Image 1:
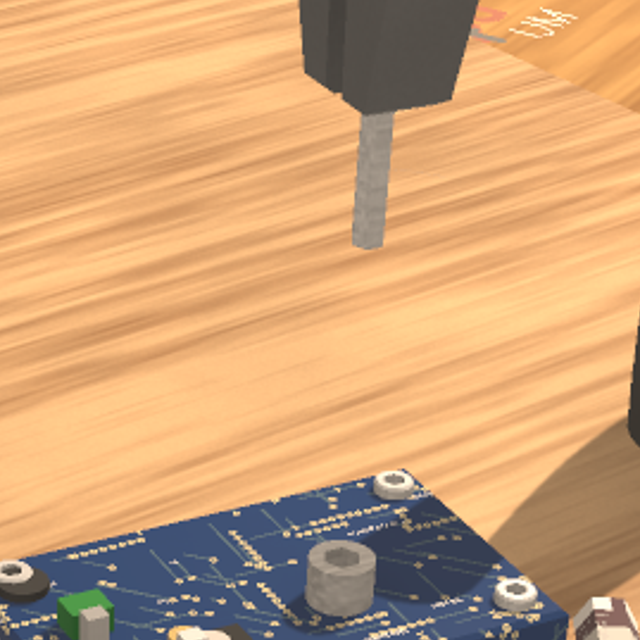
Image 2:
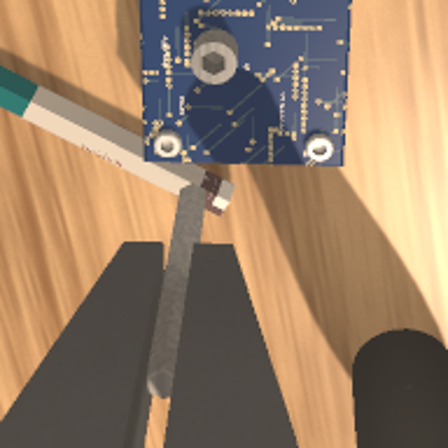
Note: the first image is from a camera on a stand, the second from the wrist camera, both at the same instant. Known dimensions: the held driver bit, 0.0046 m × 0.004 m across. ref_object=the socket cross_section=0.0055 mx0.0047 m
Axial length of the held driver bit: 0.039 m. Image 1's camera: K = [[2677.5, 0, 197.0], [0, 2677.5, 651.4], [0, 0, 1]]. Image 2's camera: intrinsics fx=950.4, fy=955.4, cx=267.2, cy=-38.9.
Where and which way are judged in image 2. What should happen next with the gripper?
It's lined up and straight, so push it straight in.
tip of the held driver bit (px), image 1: [367, 243]
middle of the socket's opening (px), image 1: [342, 557]
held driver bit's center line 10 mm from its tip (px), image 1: [373, 169]
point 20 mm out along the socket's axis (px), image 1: [352, 429]
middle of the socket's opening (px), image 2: [213, 63]
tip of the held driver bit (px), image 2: [193, 194]
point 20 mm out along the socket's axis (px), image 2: [206, 111]
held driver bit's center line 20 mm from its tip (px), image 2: [179, 278]
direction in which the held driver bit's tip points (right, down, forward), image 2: [0.01, -0.34, 0.94]
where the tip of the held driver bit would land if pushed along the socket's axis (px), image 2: [213, 63]
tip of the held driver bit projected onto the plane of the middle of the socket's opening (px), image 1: [341, 557]
